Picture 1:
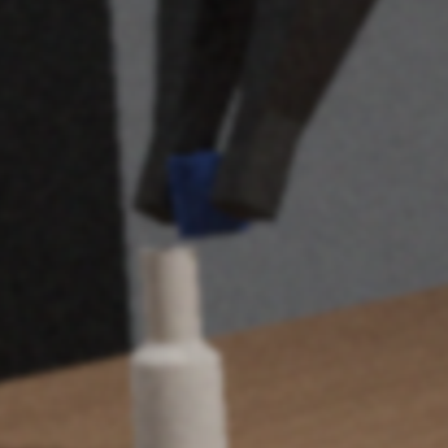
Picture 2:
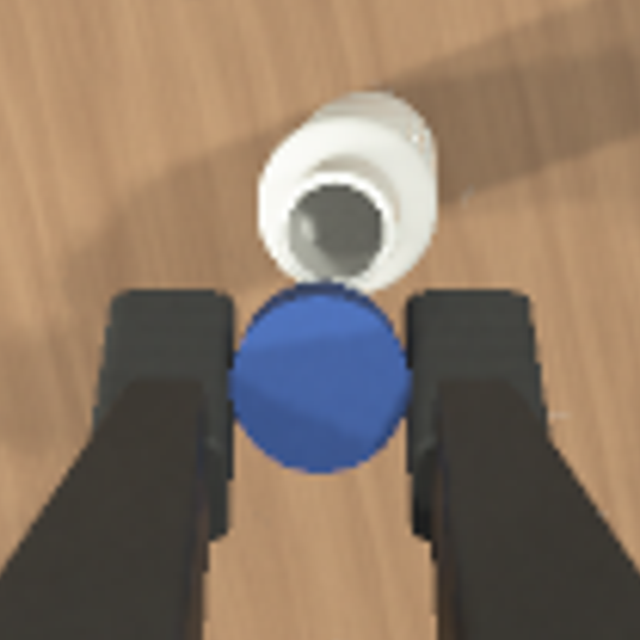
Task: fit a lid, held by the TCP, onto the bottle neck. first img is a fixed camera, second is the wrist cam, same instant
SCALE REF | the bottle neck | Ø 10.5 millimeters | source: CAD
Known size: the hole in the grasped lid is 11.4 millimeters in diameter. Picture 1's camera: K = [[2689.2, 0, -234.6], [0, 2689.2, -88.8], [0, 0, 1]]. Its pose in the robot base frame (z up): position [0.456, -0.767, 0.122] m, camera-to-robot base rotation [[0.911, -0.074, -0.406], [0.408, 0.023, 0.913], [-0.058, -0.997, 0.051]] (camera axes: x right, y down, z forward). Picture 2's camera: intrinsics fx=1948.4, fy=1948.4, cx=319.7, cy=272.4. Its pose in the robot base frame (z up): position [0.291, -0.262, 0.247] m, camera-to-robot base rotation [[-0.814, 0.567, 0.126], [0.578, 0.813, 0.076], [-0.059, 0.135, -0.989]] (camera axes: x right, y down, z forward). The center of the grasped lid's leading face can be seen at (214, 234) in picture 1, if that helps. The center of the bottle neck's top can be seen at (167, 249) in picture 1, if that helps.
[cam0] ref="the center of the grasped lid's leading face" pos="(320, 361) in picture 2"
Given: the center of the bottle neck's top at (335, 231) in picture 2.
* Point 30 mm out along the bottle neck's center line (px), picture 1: (157, 96)
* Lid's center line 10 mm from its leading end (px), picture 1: (206, 184)
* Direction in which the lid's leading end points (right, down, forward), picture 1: [0.14, 0.99, -0.07]
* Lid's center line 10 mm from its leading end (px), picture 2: (320, 376)
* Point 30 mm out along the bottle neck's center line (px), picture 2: (314, 279)
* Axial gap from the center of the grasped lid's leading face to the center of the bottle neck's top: 2.0 mm
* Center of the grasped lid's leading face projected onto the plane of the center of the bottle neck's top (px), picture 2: (321, 357)
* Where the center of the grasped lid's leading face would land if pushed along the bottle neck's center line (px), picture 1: (215, 244)

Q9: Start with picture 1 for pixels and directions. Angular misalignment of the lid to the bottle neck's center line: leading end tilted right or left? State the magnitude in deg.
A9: 5° right

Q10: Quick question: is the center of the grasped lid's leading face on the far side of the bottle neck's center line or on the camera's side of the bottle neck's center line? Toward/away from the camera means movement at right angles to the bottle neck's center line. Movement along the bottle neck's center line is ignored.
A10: Far side

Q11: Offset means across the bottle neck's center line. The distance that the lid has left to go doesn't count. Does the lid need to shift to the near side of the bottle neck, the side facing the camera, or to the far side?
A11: near

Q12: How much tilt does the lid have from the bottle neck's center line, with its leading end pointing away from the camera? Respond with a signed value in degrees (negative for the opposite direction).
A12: 0

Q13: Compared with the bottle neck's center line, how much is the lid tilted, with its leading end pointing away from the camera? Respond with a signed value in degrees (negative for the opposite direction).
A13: 0

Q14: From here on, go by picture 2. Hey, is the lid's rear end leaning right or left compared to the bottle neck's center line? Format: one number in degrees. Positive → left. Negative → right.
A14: -3

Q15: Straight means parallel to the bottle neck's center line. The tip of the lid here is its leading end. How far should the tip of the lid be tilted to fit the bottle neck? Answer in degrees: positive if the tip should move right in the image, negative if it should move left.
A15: +3°
